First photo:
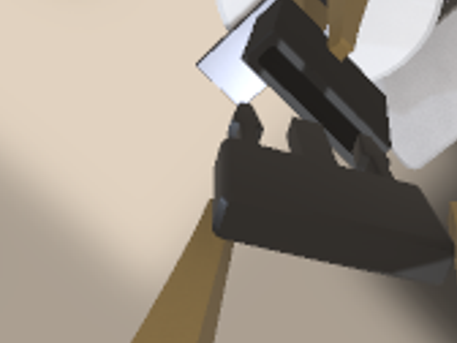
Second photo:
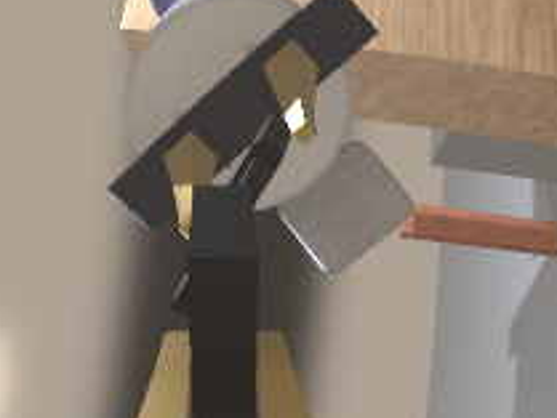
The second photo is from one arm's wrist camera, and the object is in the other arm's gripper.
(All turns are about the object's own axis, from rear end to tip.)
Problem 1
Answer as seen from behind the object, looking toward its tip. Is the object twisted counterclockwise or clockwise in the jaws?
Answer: clockwise
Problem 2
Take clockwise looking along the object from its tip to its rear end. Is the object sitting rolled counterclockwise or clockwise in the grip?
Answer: counterclockwise
